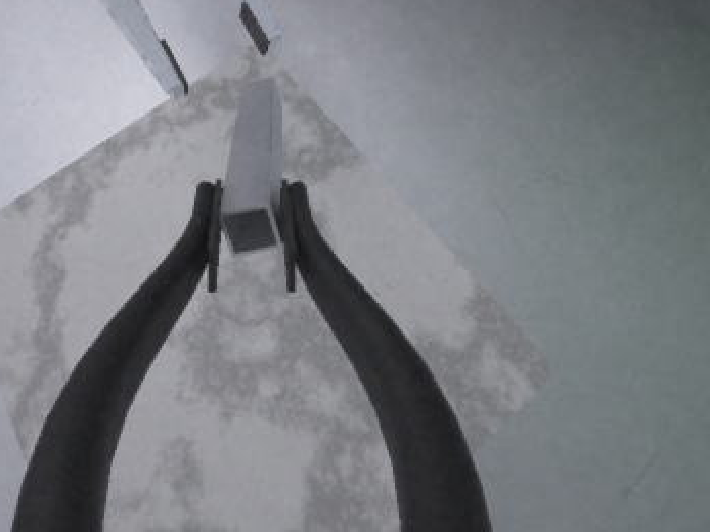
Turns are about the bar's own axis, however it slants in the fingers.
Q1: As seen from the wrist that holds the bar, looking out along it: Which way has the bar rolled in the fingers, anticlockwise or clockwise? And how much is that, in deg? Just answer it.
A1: anticlockwise, 15°
